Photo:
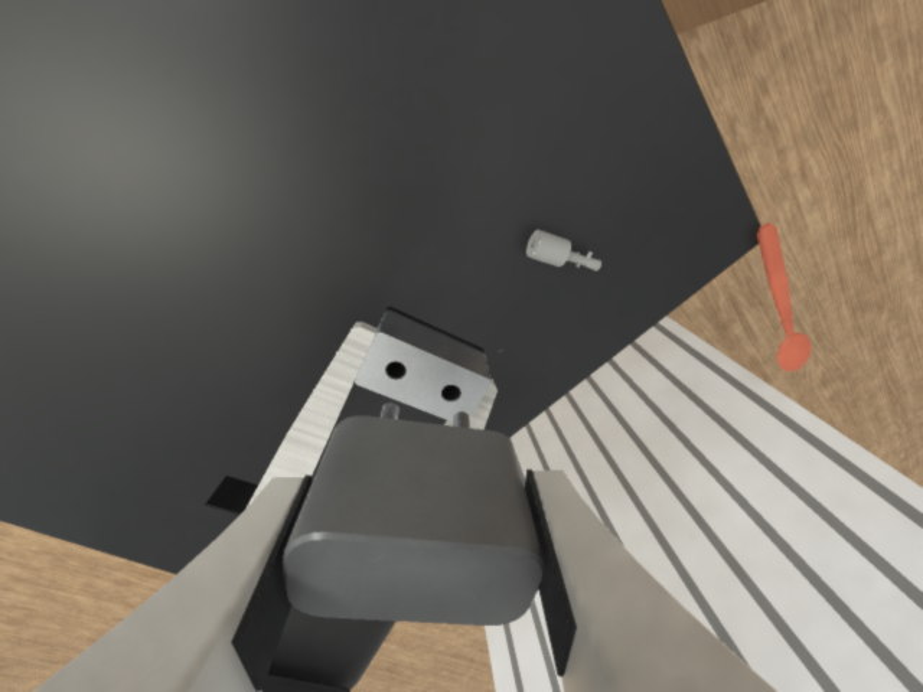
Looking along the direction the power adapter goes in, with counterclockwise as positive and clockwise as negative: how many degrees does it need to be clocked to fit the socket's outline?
-17°
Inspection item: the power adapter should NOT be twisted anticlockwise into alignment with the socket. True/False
True
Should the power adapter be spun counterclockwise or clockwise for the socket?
Clockwise
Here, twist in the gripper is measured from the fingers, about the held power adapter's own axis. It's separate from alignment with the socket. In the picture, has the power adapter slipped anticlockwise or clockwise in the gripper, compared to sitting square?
clockwise
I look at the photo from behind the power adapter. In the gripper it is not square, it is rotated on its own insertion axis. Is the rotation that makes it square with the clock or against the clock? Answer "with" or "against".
against
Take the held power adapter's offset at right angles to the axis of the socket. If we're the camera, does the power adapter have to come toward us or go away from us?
away from us
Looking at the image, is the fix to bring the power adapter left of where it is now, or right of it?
The fix is to bring it left.
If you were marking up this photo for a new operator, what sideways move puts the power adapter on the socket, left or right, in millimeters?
Left, 1.4 mm
